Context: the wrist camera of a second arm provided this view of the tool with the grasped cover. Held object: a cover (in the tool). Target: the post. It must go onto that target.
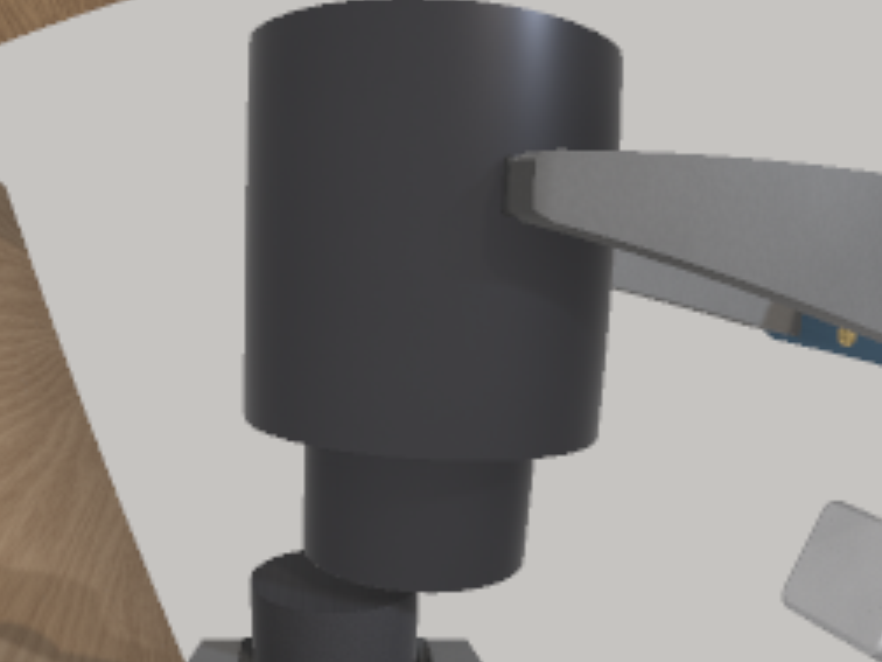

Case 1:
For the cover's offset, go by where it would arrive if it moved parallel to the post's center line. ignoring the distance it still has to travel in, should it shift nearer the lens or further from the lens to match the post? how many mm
nearer the lens, 4 mm
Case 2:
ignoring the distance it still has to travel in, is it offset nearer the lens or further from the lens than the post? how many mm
further from the lens, 4 mm
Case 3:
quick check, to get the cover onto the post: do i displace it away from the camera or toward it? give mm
toward the camera, 4 mm
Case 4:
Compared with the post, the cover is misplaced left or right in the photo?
Right
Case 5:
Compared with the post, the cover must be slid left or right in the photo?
Left
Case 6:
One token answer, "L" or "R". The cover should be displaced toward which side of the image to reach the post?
L
